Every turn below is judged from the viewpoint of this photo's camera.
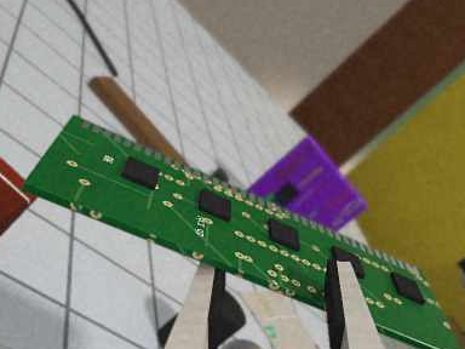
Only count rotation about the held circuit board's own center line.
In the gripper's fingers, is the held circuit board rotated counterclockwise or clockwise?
Clockwise

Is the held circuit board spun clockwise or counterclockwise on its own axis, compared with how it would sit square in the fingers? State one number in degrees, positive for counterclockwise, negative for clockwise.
-24
